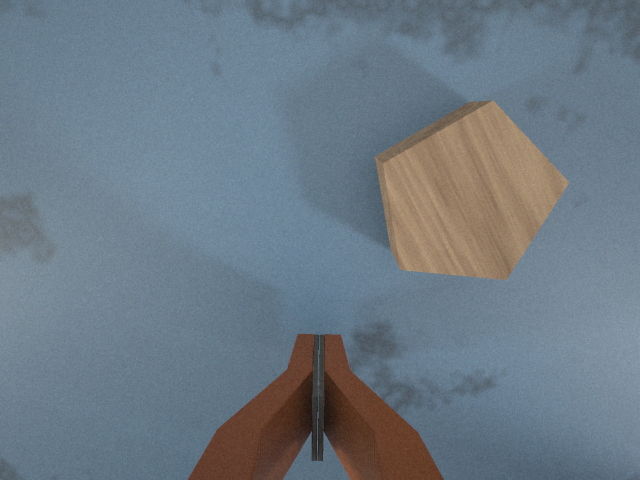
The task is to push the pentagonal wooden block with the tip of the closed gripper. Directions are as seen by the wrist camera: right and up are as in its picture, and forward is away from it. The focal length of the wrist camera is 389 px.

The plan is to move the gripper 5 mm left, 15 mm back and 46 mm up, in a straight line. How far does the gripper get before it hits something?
All the way
